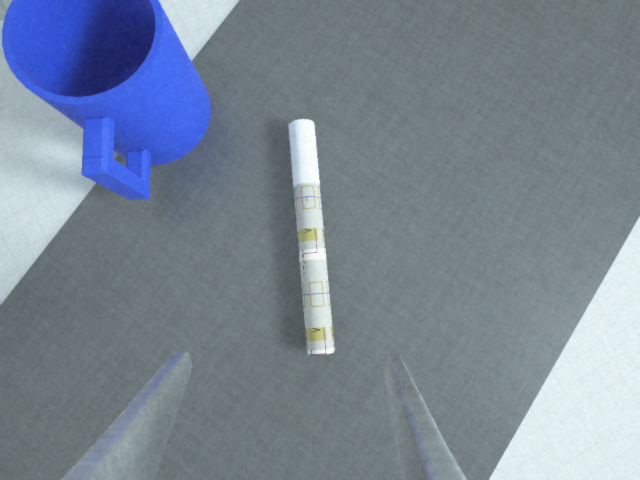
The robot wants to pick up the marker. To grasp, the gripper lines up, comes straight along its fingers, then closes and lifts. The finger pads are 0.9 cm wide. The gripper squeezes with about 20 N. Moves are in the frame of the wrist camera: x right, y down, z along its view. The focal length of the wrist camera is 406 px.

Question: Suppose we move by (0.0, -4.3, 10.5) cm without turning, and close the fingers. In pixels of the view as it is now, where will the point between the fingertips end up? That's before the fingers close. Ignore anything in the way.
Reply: (302, 236)

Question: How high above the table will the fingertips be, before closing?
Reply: 1.3 cm

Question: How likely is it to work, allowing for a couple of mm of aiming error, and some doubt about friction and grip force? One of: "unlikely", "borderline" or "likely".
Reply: borderline

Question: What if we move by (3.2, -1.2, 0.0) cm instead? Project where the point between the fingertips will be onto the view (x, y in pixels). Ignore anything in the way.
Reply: (384, 326)

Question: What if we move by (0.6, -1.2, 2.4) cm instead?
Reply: (308, 313)

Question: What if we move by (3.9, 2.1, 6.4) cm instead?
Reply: (377, 365)
